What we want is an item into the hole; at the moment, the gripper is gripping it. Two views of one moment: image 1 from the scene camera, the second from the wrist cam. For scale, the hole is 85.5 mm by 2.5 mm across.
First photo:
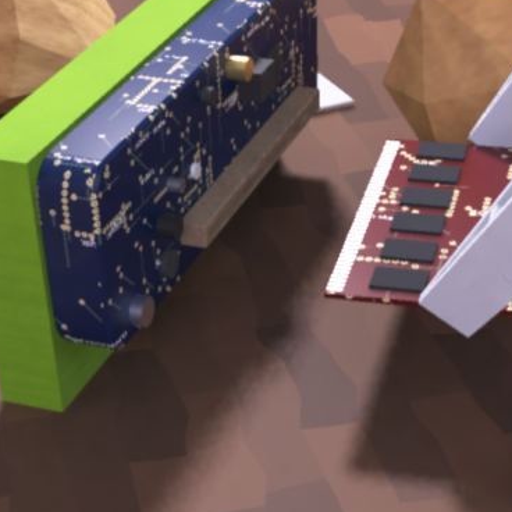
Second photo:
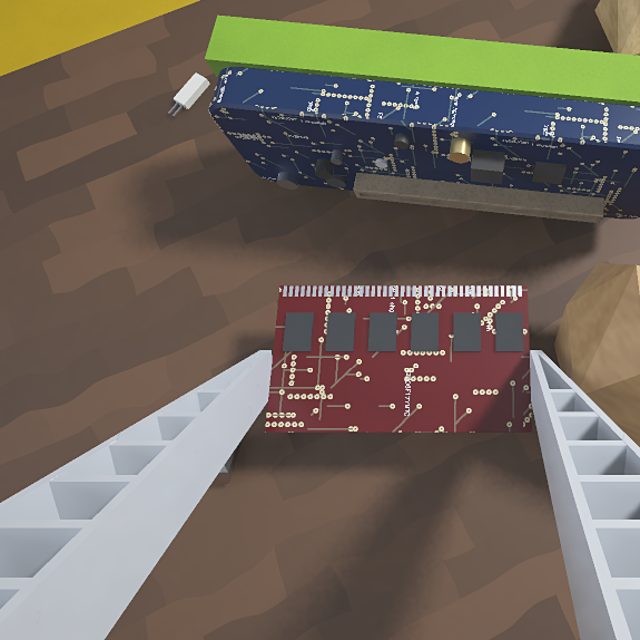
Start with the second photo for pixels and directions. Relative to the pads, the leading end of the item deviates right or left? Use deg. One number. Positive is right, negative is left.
0

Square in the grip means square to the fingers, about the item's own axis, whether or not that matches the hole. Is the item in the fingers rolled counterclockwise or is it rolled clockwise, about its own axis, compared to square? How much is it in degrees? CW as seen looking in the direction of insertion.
0 degrees

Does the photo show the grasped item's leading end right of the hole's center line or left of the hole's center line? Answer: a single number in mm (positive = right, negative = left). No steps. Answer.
-22

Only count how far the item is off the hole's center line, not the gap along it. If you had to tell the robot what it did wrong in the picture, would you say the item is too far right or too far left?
I'd say it's too far left.

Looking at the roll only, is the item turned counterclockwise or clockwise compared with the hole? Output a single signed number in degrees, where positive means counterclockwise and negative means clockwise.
0

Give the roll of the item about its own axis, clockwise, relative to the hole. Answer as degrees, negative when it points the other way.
0

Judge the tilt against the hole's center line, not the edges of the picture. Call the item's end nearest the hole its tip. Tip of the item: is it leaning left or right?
Left.
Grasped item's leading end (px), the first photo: (358, 211)
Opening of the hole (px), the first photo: (268, 161)
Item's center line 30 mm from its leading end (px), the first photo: (475, 221)
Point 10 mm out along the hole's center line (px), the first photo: (302, 166)
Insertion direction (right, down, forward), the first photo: [-0.95, -0.17, 0.26]
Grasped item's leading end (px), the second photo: (404, 285)
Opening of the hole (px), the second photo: (477, 207)
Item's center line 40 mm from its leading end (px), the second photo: (399, 404)
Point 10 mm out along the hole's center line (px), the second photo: (474, 232)
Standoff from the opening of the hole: 33 mm
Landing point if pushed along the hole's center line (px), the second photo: (417, 199)
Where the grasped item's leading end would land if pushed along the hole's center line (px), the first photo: (239, 193)

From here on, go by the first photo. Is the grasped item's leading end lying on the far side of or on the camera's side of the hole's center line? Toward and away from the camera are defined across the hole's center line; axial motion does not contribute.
Camera's side

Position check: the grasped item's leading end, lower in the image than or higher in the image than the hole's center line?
Lower
